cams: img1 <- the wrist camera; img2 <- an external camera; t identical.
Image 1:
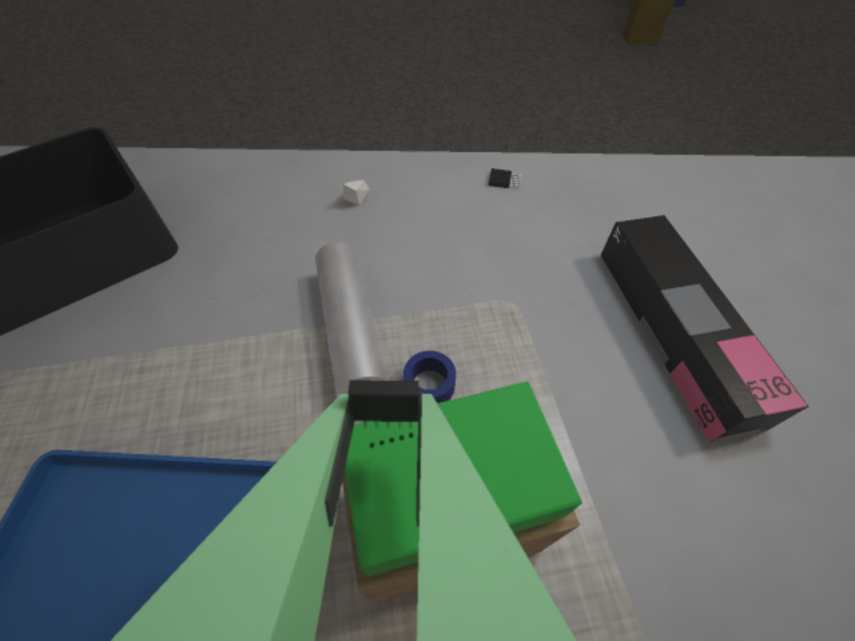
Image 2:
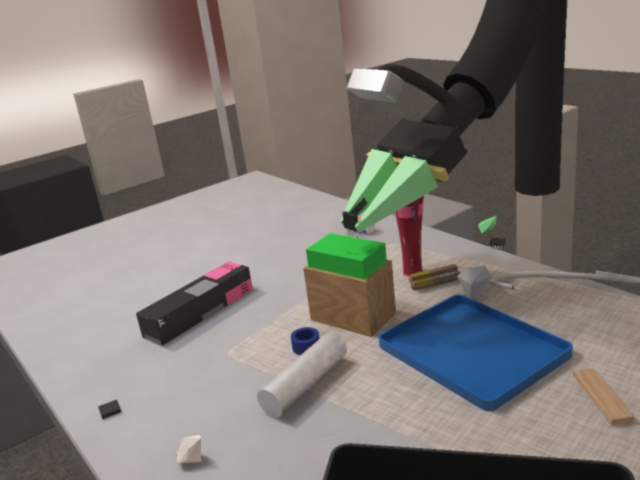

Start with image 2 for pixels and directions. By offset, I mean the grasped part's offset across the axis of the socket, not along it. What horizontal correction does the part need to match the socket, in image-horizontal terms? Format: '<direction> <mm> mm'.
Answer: left 1.3 mm

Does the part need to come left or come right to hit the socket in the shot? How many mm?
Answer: Left, 1.3 mm

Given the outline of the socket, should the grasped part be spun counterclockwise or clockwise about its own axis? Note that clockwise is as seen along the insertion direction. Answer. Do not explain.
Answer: counterclockwise

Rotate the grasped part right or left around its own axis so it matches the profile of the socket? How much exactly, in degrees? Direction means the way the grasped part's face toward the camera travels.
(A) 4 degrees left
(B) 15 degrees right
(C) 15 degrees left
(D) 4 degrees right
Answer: B

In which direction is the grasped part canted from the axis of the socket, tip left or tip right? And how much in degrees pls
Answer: right, 1 degree

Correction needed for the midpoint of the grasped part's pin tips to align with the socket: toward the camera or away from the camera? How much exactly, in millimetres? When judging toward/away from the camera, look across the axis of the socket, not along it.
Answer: toward, 1.6 mm

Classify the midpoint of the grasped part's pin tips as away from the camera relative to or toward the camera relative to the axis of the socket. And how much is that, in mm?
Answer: away, 1.6 mm
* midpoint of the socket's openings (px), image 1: x=391, y=440
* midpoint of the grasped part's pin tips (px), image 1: x=388, y=426
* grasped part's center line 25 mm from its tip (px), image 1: x=384, y=389
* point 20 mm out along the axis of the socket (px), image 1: x=387, y=417
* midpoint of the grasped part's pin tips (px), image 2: x=352, y=236
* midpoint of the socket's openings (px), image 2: x=353, y=253
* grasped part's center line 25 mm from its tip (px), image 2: x=349, y=214
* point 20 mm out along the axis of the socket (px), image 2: x=351, y=236
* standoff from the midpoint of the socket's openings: 18.1 mm
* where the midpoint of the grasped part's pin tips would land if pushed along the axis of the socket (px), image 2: x=354, y=252
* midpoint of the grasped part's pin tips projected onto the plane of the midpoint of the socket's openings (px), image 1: x=392, y=445
